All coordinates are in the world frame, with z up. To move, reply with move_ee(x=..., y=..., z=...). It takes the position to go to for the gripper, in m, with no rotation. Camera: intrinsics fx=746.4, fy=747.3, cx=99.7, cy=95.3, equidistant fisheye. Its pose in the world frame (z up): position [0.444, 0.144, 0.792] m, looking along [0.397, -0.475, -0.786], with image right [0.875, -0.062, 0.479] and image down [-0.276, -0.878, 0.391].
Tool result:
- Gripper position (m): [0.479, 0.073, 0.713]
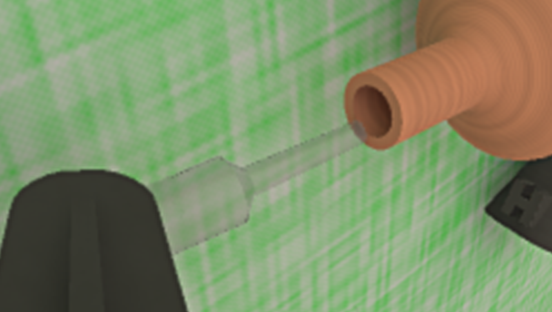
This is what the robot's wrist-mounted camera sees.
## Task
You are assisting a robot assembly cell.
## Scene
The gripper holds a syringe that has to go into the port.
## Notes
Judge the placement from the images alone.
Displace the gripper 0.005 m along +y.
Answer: move_ee(x=0.479, y=0.078, z=0.713)

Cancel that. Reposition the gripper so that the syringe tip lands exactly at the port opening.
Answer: move_ee(x=0.480, y=0.077, z=0.715)
